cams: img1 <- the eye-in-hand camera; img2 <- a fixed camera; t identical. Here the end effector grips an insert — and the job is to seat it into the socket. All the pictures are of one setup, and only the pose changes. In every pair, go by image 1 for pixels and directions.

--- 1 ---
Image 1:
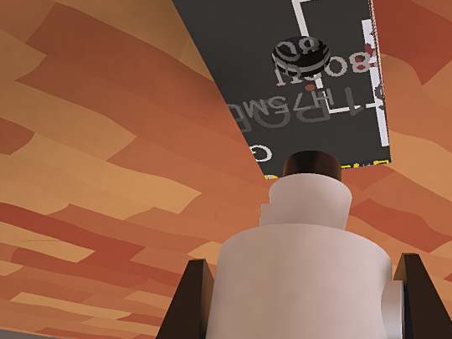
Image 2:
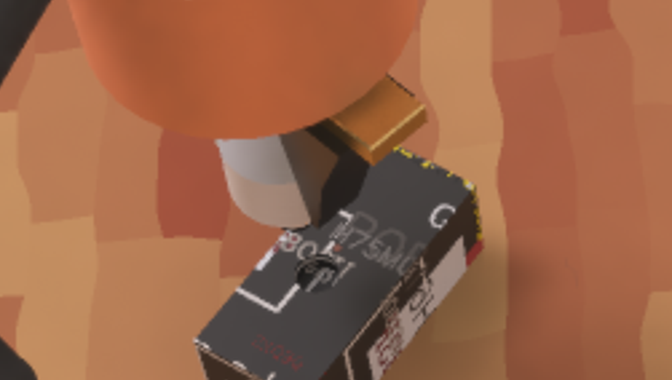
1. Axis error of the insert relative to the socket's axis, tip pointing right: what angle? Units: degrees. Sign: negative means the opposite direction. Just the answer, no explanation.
+6
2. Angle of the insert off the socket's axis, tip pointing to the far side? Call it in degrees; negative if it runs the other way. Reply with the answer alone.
+2
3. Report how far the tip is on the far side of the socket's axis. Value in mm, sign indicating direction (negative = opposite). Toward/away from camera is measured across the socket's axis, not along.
-1
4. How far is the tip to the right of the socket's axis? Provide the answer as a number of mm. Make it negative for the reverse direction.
+1
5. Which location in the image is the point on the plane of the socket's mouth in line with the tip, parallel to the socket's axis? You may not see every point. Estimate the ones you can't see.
(308, 52)
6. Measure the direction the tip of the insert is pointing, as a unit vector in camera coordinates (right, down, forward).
[0.08, -0.89, 0.44]
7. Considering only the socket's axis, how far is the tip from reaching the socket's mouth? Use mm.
25 mm

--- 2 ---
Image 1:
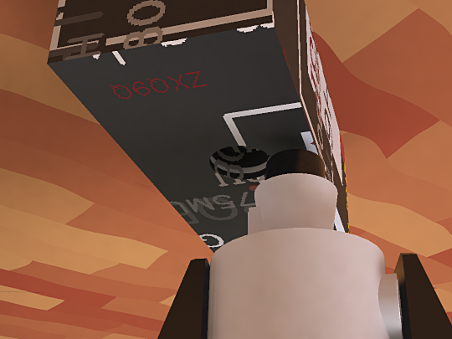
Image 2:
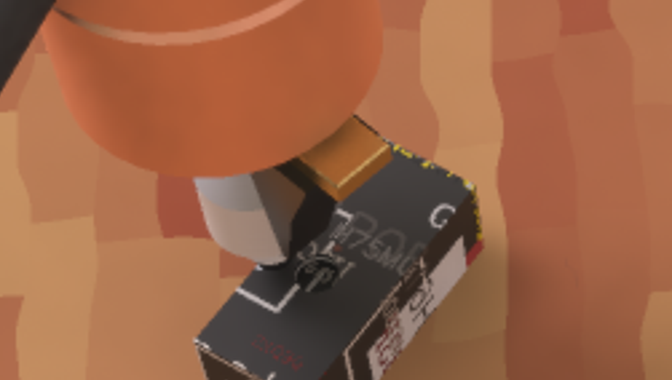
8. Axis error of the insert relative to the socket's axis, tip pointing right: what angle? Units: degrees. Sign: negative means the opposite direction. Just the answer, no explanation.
0
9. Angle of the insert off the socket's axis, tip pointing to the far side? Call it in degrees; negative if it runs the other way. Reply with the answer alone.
0
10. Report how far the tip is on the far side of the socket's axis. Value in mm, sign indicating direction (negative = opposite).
-5
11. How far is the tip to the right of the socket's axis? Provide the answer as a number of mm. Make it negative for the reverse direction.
+9
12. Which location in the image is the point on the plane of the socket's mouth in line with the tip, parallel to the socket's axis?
(294, 147)
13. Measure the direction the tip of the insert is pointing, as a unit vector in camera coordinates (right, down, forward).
[-0.02, -0.91, 0.41]
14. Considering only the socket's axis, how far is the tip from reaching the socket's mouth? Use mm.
3 mm
